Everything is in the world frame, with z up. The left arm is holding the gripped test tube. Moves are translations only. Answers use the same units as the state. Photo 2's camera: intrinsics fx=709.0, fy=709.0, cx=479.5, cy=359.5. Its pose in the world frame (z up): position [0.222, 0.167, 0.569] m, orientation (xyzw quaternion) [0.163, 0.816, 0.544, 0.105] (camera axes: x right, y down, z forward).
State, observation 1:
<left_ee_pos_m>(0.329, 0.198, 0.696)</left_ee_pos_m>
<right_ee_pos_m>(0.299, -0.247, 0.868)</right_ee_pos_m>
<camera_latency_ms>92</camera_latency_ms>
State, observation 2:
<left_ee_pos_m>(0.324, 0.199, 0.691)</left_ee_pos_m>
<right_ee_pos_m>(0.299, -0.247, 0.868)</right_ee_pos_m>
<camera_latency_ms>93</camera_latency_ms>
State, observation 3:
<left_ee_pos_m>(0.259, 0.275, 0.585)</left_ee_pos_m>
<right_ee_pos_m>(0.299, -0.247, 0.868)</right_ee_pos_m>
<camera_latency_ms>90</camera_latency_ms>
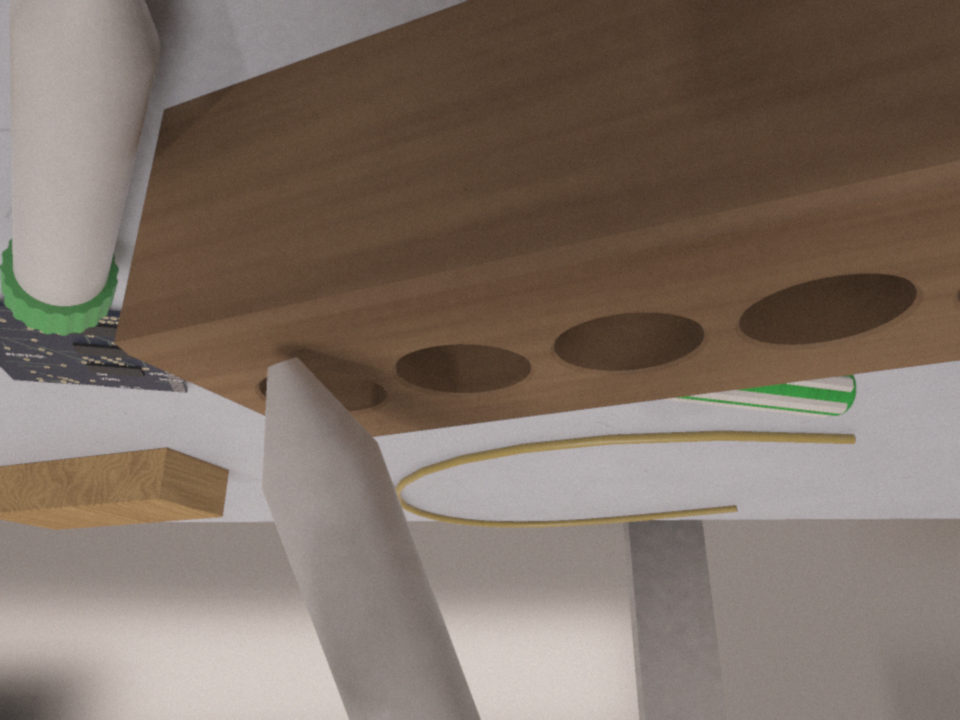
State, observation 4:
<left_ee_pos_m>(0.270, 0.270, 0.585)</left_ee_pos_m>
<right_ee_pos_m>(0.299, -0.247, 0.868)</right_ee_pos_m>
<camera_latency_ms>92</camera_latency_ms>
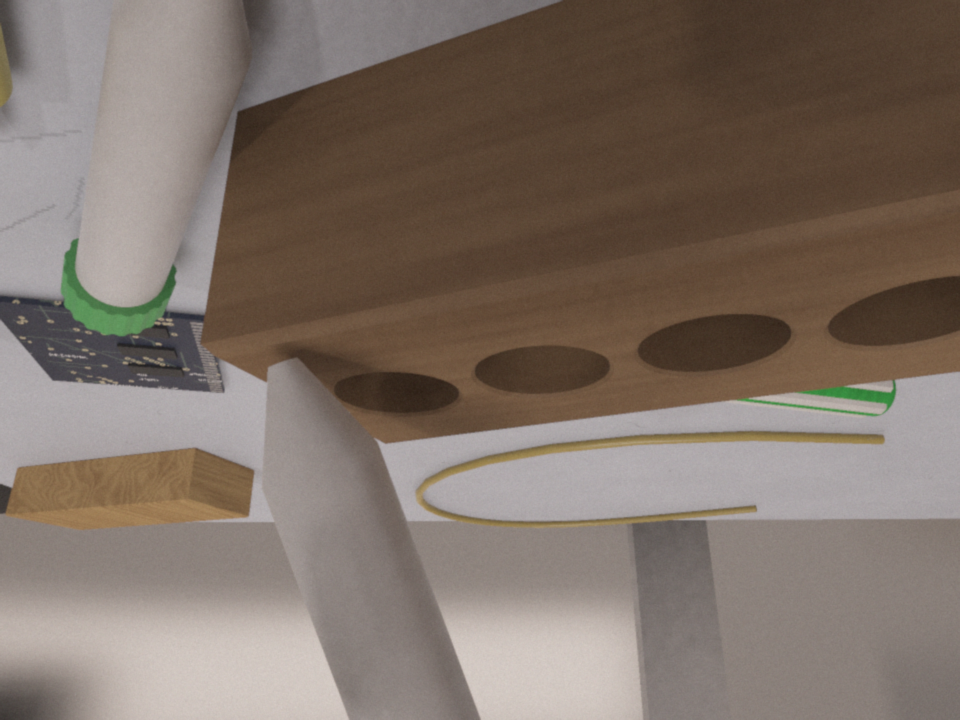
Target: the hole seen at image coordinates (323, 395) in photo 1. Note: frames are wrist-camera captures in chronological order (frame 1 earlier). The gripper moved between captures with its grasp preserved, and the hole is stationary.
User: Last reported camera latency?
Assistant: 92 ms
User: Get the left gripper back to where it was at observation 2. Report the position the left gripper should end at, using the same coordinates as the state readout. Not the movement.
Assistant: (0.324, 0.199, 0.691)
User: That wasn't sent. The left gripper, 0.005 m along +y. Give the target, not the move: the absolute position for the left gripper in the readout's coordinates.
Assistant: (0.270, 0.275, 0.585)
